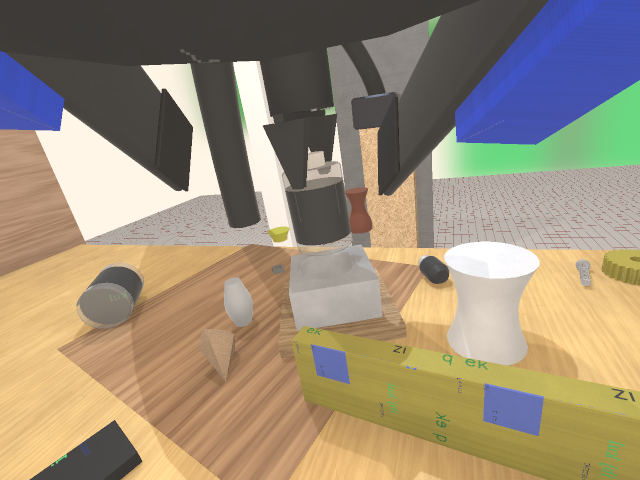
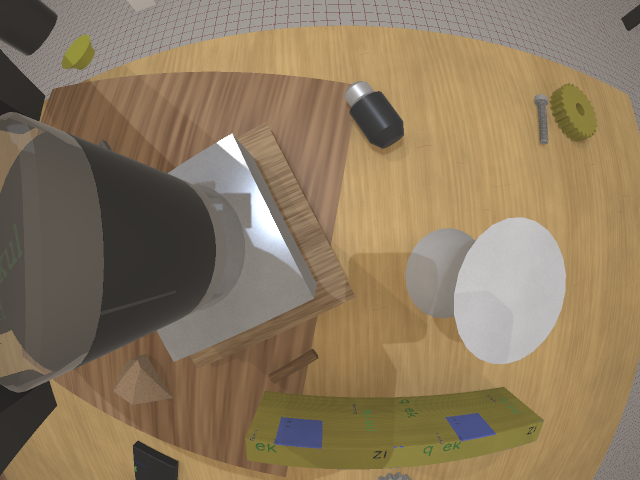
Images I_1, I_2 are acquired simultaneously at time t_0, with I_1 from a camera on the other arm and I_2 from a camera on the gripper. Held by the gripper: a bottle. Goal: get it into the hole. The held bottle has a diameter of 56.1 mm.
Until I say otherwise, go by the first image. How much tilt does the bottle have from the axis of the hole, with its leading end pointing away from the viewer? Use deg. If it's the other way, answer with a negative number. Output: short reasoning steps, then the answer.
If it were straight, the bottle would be seen about 68° from end-on
It's seen about 69° from end-on
Its tail end leans 69 - 68 = 1° away from the viewer, so its leading end points toward the viewer
So: -1

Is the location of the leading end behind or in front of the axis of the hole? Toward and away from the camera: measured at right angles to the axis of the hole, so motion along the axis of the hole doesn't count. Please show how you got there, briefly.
The first image: leading end at (325, 245), hole at (325, 264)
The second image: leading end at (166, 248), hole at (185, 247)
Let g be the gap along the axis, d the offset away from the first image's camera, and s the offset to the right in the first image
s ≈ 2.6 mm
In the first image it looks 19.3 mm out along the axis: 0.9 g + 0.43 d = 19.3
In the second image it looks -0.1 mm across the axis (down is positive): -0.92 d - 0.4 s = -0.1
Solving: g = 21.9 mm, d = -1.0 mm
So: in front

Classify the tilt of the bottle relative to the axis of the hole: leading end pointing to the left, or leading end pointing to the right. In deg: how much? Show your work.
Leading end at (325, 245)
50 mm back along its center line: (316, 197)
If it were straight, that would be at (317, 197)
The difference has a component of 1.3 px to the left
At about 1.04 px/mm, that's 1.3 / 1.04 = 1.2 mm
Its tail end leans asin(1.2 / 50) = 1° that way, so its leading end points to the right
So: right, 1°

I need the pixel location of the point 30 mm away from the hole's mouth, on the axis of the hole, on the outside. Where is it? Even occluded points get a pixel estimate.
(321, 238)

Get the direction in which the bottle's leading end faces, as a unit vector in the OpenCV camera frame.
[0.18, 0.93, 0.33]

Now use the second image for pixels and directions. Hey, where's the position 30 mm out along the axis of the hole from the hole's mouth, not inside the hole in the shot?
(150, 249)

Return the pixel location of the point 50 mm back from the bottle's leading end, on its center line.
(71, 250)

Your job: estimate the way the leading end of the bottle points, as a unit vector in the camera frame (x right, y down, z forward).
[0.06, 0.01, 1.00]

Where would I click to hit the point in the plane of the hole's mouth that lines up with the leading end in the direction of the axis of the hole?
(190, 247)

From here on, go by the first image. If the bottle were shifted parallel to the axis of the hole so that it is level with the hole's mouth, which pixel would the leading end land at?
(328, 264)
